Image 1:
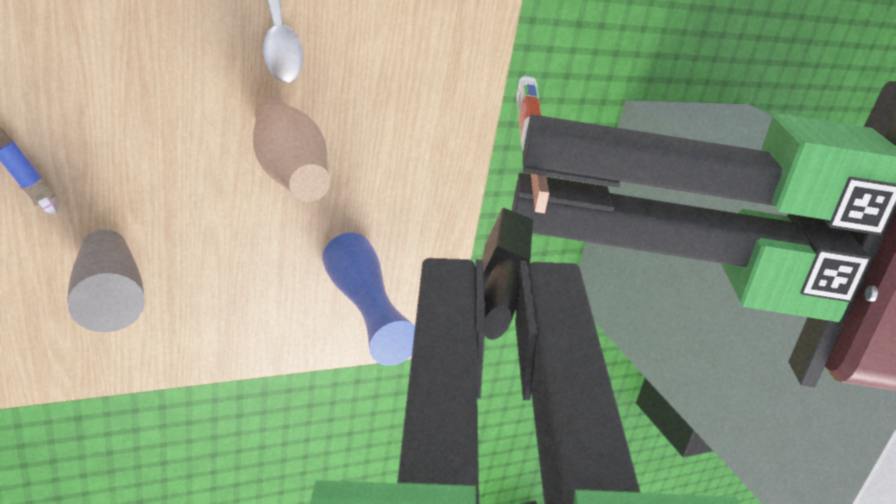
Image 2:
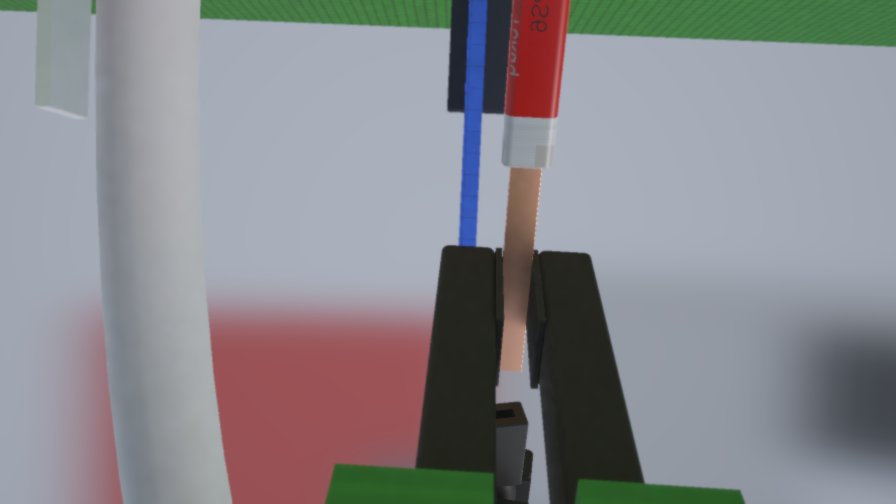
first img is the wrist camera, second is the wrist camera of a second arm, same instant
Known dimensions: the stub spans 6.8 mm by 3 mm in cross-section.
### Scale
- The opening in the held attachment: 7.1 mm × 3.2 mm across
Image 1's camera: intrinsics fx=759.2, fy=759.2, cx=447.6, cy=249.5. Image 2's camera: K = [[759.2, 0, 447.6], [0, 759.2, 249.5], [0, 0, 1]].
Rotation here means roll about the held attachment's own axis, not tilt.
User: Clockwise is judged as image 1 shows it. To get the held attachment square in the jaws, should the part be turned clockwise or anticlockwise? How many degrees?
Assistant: 19° anticlockwise
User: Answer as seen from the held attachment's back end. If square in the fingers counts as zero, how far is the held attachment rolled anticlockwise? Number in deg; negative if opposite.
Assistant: -19
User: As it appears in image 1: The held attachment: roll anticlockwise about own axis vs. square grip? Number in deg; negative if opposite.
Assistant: -19
